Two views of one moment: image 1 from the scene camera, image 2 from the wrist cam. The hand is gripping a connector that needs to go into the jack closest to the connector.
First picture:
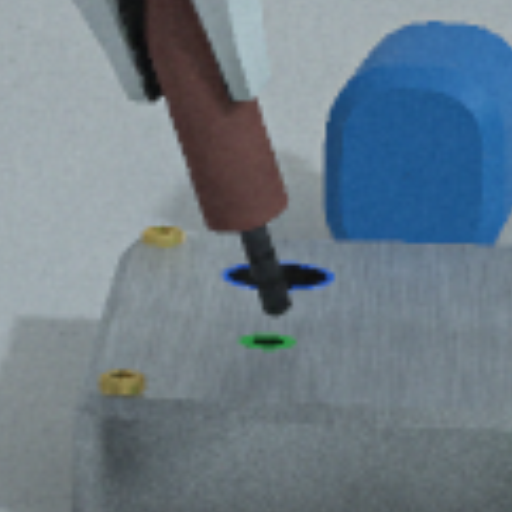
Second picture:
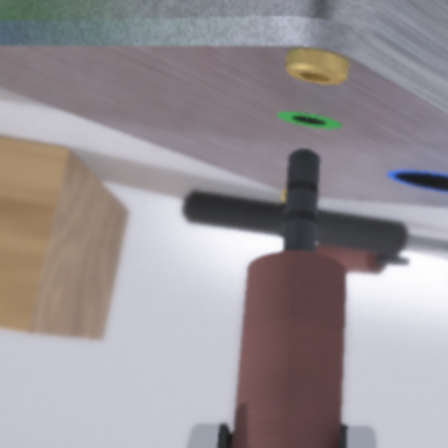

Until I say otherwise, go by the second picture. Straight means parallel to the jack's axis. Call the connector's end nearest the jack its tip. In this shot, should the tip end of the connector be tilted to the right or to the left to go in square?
It should be tilted to the right.
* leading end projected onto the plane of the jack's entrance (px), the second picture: (309, 124)
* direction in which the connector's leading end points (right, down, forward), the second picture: [0.02, -0.85, 0.53]
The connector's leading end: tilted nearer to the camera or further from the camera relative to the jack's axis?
further
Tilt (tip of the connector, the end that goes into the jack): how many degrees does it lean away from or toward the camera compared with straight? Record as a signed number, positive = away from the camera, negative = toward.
21°
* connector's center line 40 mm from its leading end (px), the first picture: (185, 20)
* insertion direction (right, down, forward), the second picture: [0.16, -0.97, 0.20]
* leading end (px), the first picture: (279, 311)
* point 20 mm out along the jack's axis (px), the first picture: (271, 179)
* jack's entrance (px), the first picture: (267, 341)
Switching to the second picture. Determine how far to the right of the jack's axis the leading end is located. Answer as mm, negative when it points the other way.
0
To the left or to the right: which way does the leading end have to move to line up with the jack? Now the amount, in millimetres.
0 mm
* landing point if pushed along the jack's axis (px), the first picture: (278, 337)
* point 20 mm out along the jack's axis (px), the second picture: (275, 306)
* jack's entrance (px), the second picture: (309, 120)
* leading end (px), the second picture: (304, 154)
